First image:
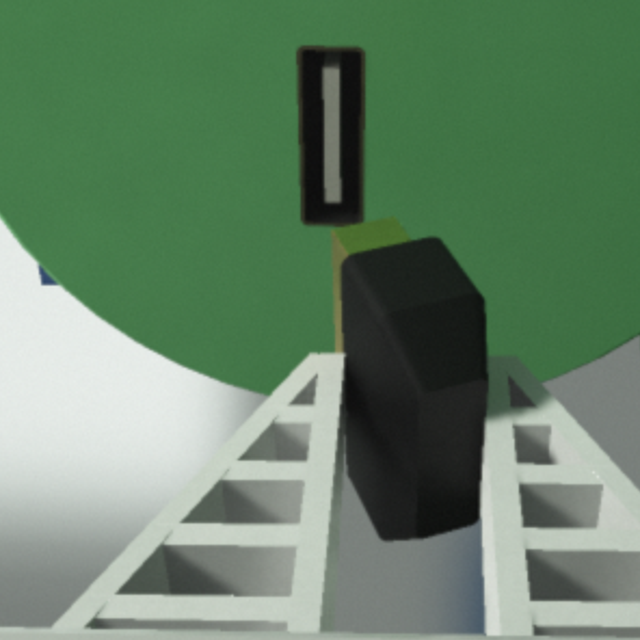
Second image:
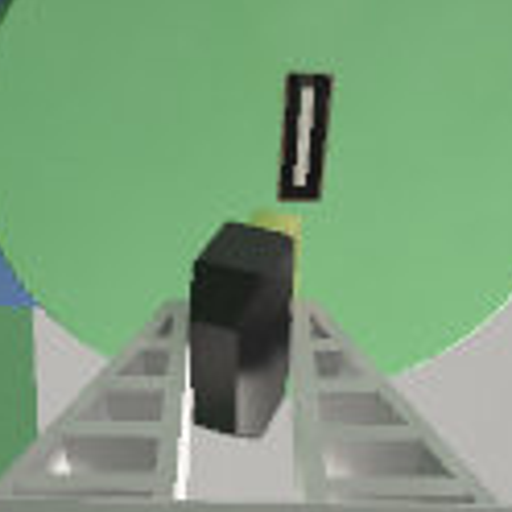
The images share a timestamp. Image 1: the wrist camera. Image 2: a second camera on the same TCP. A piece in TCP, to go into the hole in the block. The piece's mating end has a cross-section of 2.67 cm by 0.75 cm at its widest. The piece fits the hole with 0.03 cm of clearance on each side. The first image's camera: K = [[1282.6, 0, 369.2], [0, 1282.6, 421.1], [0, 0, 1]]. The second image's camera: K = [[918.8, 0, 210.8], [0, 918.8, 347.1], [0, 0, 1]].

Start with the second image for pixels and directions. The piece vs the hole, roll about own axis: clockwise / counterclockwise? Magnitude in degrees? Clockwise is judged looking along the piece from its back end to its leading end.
Counterclockwise, 1°
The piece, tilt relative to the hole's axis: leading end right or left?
Right
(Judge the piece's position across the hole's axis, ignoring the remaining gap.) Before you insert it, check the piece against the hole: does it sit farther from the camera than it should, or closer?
Farther
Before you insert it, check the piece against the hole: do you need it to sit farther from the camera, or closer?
Closer
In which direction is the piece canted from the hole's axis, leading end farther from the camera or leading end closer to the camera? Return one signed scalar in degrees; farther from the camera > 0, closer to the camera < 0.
3
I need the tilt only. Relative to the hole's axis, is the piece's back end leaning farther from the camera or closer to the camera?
Closer
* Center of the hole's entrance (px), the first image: (331, 140)
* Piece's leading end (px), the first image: (364, 319)
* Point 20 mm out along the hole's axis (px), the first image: (323, 215)
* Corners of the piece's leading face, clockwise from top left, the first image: (330, 228), (394, 214), (394, 398), (337, 413)
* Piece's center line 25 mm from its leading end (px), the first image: (447, 457)
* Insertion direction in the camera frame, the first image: [0.03, -0.66, 0.75]
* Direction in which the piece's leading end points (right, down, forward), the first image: [-0.34, -0.62, 0.70]
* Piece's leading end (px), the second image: (277, 281)
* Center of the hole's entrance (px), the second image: (304, 140)
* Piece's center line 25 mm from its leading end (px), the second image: (215, 377)
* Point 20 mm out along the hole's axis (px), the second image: (309, 194)
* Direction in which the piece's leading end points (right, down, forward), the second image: [0.40, -0.60, 0.69]
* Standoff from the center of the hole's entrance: 44.5 mm
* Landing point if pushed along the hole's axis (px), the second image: (272, 146)
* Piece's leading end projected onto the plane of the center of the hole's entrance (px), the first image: (375, 132)
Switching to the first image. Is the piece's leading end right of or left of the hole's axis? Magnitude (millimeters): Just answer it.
Right, 6.1 mm
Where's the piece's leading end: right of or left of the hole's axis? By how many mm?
Right, 6.1 mm
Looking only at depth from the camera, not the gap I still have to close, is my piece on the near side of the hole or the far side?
It's on the near side.
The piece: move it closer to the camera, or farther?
Farther
